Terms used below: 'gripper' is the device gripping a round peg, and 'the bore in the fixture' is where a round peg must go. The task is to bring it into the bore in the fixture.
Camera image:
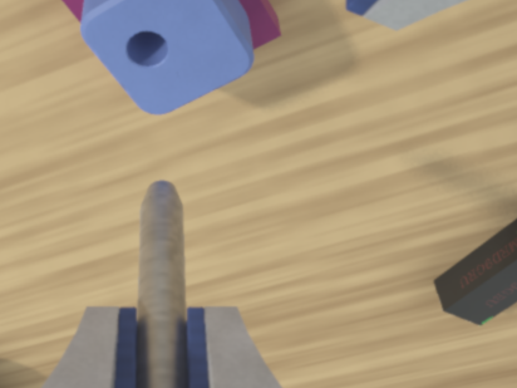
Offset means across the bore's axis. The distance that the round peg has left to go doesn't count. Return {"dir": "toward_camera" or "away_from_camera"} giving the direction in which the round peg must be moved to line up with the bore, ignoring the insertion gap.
{"dir": "toward_camera"}
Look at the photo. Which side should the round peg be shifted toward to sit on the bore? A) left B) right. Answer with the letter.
A
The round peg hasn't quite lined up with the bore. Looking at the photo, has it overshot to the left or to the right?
It has overshot to the right.
